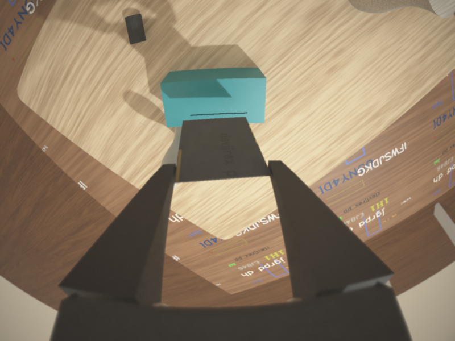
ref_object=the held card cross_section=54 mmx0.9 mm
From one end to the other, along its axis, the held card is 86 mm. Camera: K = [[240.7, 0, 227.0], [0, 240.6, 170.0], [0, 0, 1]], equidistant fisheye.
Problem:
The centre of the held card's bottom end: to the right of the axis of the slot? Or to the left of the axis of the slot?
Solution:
Left

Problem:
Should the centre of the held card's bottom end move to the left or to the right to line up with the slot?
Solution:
Right

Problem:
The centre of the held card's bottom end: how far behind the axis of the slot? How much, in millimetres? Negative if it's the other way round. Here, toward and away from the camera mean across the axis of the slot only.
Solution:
-5

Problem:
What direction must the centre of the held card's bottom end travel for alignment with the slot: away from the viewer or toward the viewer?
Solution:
Away

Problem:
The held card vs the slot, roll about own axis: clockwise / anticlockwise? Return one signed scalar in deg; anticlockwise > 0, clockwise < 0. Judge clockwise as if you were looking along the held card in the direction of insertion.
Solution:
-1

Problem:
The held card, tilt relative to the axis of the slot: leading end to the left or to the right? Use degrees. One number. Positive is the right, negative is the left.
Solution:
-4
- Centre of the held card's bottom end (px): [214, 118]
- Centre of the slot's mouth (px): [218, 113]
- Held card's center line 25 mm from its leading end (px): [216, 131]
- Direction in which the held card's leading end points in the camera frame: [-0.10, -0.57, 0.82]
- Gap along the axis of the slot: 23 mm
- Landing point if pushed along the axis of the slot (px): [214, 108]
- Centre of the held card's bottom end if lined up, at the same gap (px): [218, 124]
